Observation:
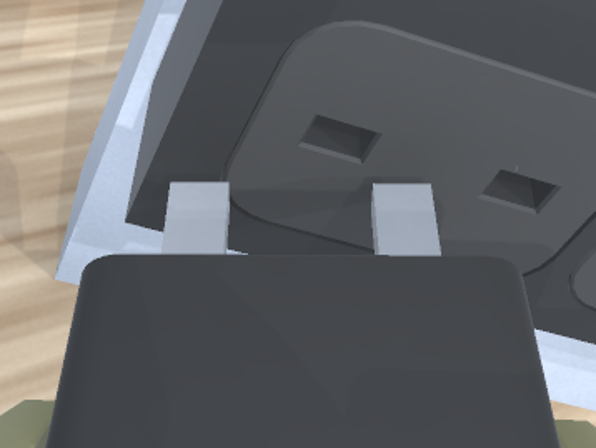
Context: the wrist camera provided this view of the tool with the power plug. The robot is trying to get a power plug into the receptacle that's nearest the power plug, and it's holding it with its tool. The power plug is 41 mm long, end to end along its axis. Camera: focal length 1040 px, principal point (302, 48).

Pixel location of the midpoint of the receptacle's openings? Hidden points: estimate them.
(431, 166)

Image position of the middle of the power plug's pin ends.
(300, 192)

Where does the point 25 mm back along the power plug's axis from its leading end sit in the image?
(301, 389)

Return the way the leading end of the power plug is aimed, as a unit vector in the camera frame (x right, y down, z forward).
[-0.01, -0.61, 0.80]

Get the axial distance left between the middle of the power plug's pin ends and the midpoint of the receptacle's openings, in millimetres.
3 mm

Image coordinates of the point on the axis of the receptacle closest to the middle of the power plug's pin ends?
(432, 185)

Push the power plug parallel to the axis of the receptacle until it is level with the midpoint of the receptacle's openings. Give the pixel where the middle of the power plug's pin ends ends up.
(301, 174)

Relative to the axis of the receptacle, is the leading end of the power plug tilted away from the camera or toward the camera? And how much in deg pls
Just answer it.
Away, 5°

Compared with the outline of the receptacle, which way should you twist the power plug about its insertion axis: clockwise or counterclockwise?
Twist it clockwise.

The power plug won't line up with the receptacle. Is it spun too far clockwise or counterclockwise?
It's spun 21° too far counterclockwise.

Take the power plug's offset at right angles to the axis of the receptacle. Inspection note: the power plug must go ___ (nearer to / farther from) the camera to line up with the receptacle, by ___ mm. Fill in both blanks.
Nearer to, 1 mm

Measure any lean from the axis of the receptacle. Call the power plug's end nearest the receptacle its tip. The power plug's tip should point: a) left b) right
b

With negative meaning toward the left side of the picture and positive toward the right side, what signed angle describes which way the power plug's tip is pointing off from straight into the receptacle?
-2°
